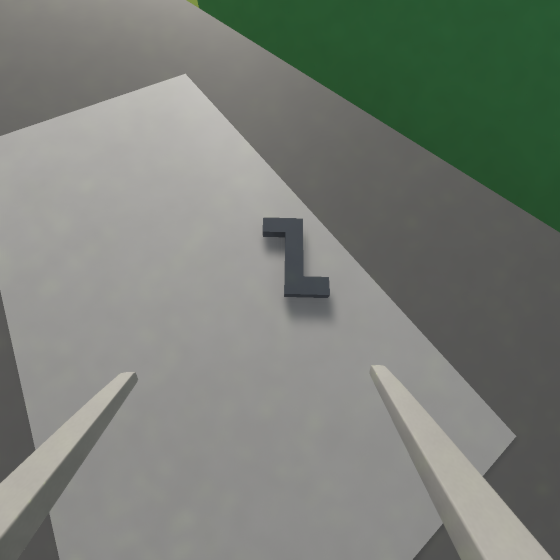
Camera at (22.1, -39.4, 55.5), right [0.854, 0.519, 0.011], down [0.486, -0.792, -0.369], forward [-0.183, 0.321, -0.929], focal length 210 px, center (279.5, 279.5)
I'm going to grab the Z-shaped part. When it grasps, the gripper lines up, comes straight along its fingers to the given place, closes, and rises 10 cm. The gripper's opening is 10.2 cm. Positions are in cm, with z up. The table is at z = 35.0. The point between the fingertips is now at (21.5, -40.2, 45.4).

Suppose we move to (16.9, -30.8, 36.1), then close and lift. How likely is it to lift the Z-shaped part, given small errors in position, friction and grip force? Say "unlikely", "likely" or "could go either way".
could go either way

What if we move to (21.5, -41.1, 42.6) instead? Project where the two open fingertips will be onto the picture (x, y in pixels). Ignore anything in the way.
(157, 388) and (342, 383)

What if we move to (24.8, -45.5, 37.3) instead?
(189, 470) and (337, 464)

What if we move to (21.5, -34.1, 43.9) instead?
(228, 278) and (397, 275)

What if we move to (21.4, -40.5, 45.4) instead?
(131, 380) and (365, 373)
